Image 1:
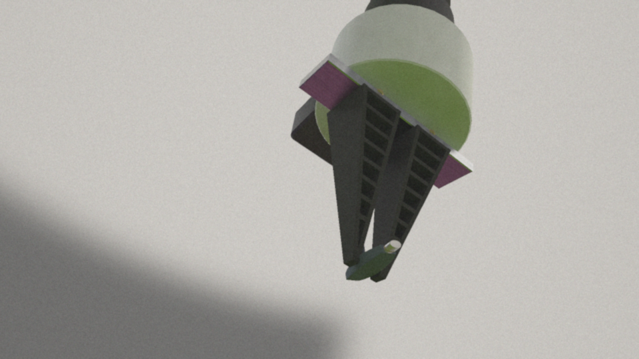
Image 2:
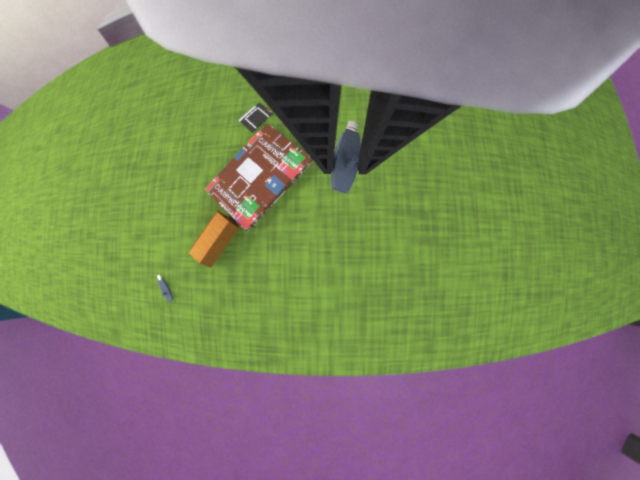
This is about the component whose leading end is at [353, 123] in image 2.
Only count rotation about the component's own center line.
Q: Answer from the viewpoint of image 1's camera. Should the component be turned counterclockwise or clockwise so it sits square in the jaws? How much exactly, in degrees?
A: 18° clockwise
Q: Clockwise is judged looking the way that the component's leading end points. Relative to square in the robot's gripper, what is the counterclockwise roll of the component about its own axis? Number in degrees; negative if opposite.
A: -18
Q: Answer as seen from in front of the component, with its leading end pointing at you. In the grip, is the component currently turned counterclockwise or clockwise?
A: counterclockwise
